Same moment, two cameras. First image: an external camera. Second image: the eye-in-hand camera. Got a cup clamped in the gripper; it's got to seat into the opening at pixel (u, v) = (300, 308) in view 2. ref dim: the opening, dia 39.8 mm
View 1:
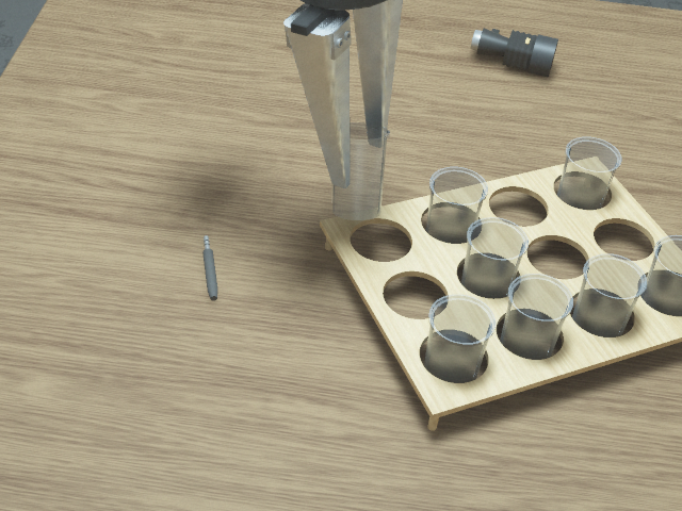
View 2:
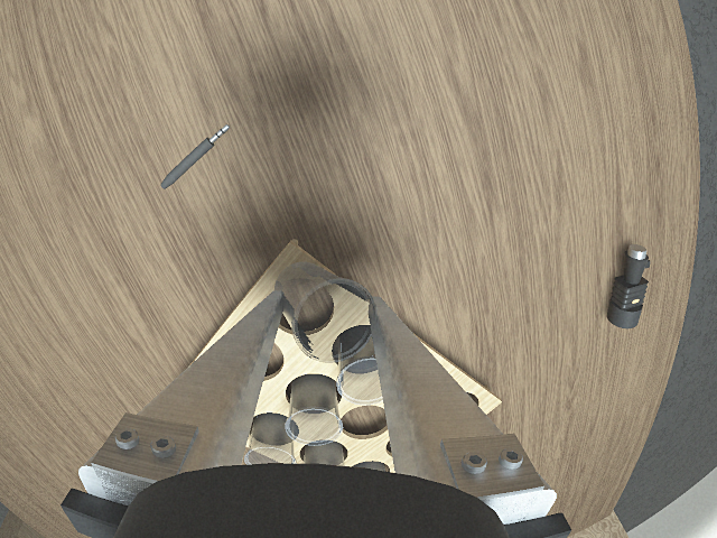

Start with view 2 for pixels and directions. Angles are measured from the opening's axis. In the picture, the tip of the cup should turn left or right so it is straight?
right
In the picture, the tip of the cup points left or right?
left
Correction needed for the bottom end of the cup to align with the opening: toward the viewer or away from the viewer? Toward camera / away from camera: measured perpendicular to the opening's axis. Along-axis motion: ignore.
away
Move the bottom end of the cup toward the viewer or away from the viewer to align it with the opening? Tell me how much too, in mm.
19.6 mm away
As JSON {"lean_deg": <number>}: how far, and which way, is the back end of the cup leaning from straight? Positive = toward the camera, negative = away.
{"lean_deg": 13}
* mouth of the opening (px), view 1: (381, 239)
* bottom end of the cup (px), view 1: (356, 211)
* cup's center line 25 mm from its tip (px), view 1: (357, 173)
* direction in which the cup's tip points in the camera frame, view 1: [-0.03, 0.92, 0.40]
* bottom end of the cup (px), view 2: (302, 289)
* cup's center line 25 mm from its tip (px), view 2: (316, 302)
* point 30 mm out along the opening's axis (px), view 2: (298, 337)
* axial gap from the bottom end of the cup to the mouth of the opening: 13.4 mm
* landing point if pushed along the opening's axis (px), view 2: (302, 278)
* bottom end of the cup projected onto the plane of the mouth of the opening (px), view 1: (354, 227)
